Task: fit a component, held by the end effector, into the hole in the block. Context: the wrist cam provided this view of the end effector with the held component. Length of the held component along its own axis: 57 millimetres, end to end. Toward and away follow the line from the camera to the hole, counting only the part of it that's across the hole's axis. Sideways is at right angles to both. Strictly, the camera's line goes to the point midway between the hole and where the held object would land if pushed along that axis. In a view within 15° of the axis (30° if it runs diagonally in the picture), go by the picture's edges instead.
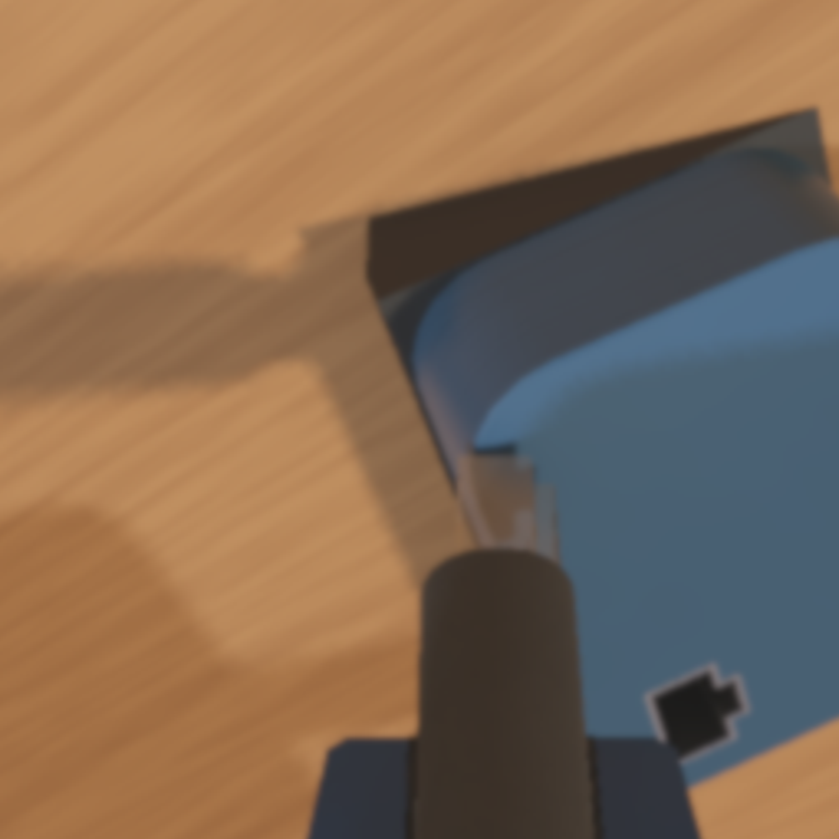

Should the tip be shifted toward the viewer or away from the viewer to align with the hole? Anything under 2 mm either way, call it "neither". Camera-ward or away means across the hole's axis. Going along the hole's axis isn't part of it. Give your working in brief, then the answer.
Tip at [493, 502], hole at [691, 716]
Gap along the axis ≈ 1.2 mm
Pushed straight in, it lands at [489, 495]
Its miss has a component of 290.4 px toward the viewer
Scale that way ≈ 6.77 px/mm
Offset = 290.4 / 6.77 = 42.9 mm
=> away

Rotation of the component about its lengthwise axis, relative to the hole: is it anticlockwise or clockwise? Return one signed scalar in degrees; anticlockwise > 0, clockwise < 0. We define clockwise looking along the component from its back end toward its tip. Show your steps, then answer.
Across its tip, its midline runs from [446, 502] to [541, 502]
Matched to the hole, that would run from [448, 513] to [540, 492]
So it's rolled about 17° clockwise
=> -17

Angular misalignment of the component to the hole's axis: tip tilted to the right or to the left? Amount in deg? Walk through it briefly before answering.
Tip at [493, 502]
30 mm back along its center line: [500, 750]
If it were straight, that would be at [616, 732]
The difference has a component of 109.2 px to the left
At about 12.71 px/mm, that's 109.2 / 12.71 = 8.6 mm
Its back end leans asin(8.6 / 30) = 17° that way, so its tip points to the right
=> right, 17 degrees

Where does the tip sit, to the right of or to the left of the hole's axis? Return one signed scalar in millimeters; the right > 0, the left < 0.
-6.6
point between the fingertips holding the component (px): [501, 752]
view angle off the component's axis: 40 degrees
